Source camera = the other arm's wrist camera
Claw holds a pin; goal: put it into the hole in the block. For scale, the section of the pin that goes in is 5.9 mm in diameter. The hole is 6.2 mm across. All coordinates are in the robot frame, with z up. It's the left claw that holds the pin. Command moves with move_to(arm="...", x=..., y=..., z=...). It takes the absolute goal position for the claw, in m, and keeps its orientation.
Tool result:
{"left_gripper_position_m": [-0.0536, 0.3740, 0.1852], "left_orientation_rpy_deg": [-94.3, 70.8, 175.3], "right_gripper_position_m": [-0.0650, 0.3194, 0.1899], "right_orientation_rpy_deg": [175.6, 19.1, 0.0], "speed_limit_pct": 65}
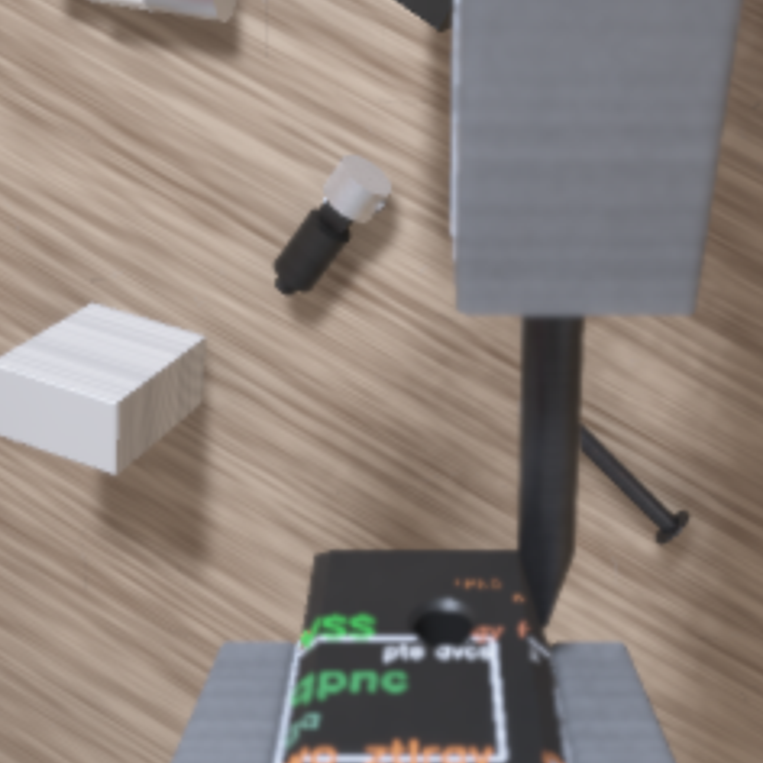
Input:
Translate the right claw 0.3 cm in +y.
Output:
move_to(arm="right", x=-0.0650, y=0.3224, z=0.1899)
